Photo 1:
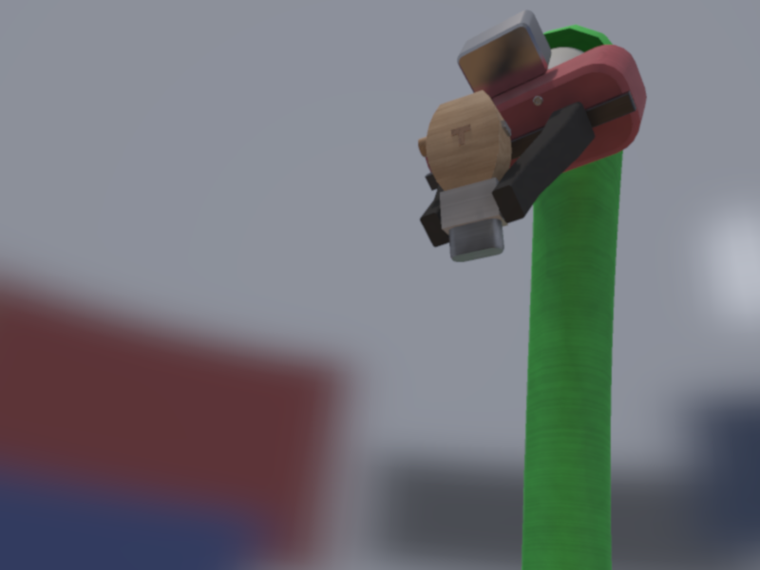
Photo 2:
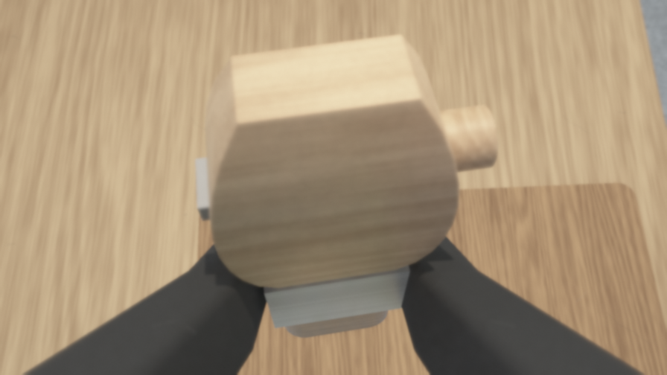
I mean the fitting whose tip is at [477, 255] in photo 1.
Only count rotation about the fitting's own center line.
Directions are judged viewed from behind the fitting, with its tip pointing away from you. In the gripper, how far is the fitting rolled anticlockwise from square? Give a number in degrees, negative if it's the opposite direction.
8.9
